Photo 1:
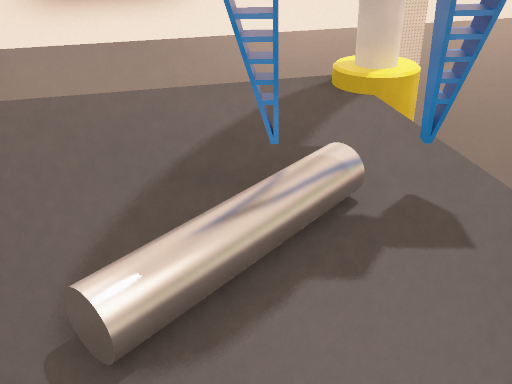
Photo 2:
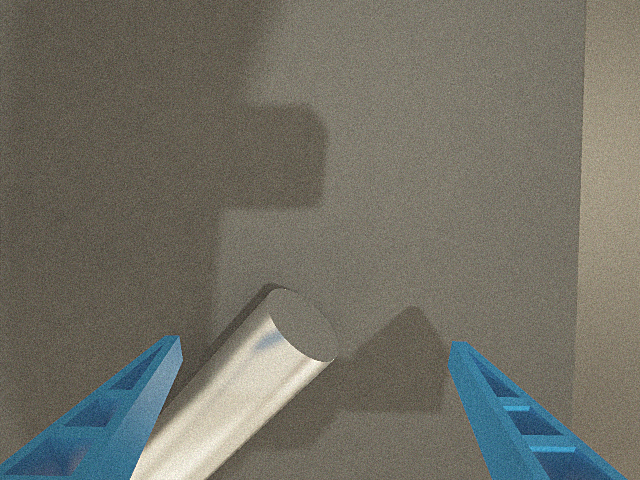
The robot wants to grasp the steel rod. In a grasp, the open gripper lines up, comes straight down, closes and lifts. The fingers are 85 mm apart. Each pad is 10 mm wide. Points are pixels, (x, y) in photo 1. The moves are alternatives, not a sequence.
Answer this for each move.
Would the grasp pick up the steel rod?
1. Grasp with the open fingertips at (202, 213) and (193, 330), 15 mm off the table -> No.
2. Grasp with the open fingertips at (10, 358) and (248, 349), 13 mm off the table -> No.
